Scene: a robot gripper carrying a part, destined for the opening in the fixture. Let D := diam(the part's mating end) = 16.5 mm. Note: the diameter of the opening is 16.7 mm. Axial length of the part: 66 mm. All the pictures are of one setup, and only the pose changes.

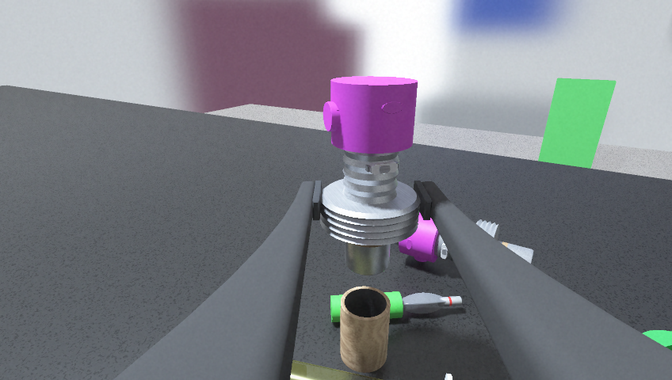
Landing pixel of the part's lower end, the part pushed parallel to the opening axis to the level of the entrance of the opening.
(365, 302)

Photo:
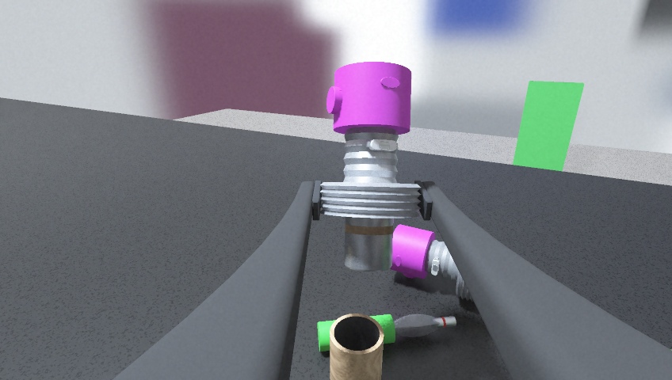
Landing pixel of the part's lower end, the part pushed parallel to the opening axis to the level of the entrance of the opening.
(365, 325)

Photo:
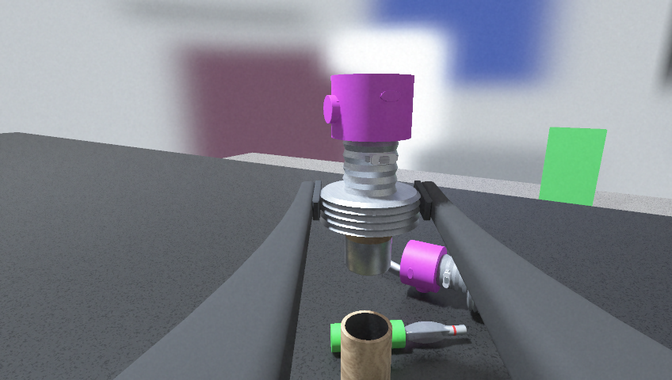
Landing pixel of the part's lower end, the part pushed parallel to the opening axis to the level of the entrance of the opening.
(366, 325)

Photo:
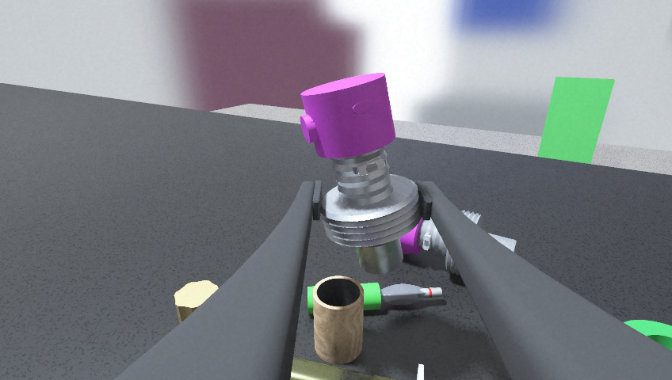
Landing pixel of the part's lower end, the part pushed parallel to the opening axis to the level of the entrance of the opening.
(379, 288)

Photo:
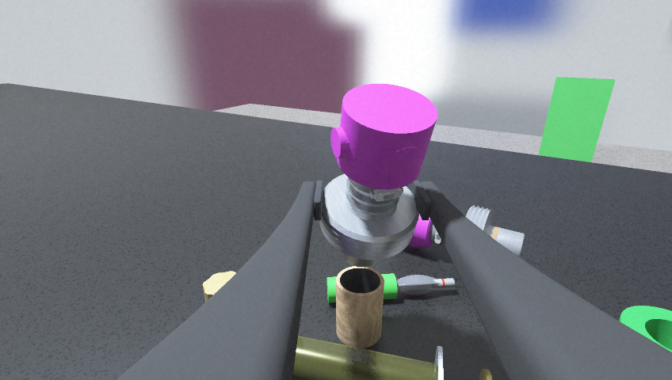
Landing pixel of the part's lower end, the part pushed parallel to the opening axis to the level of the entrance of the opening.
(359, 276)

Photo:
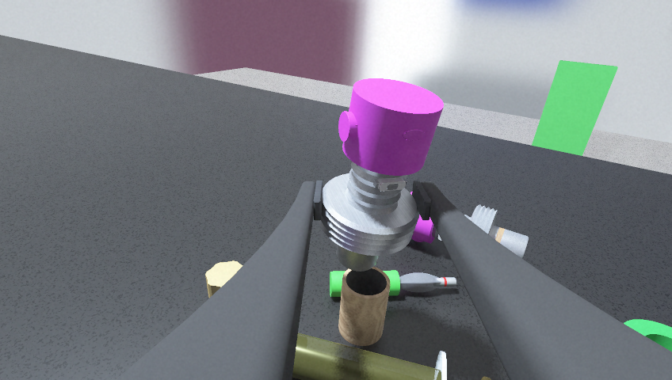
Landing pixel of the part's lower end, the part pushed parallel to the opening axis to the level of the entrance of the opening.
(354, 280)

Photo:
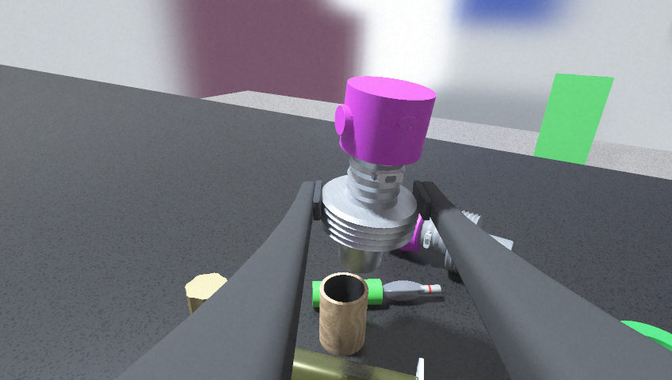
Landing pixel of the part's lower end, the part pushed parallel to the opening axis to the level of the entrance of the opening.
(357, 289)

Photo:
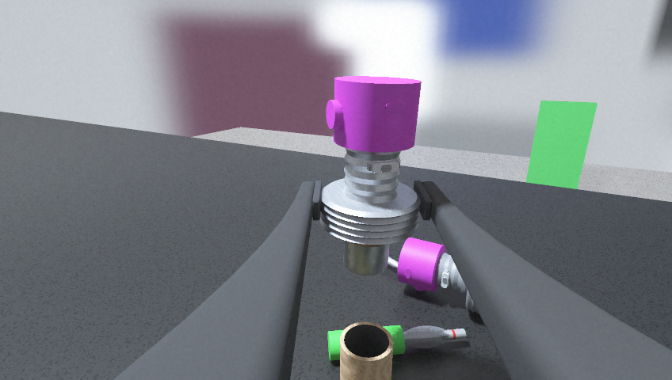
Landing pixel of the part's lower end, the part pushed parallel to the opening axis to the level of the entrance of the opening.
(363, 320)
